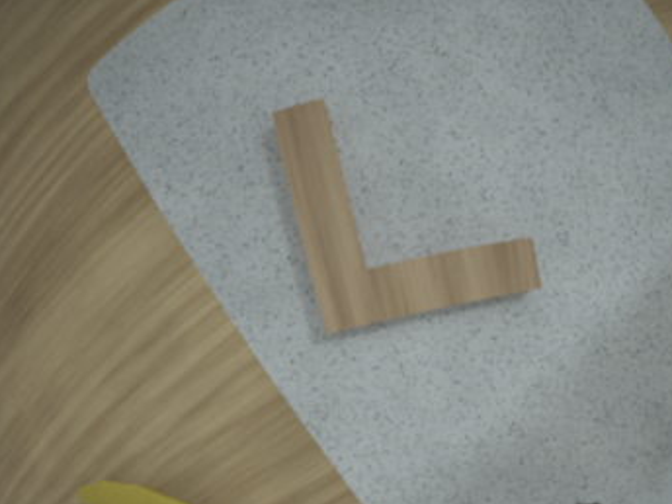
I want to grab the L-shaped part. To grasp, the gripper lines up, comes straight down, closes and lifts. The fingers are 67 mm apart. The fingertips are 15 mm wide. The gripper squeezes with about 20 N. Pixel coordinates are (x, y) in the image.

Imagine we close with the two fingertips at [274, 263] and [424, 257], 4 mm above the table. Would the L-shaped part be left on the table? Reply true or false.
true
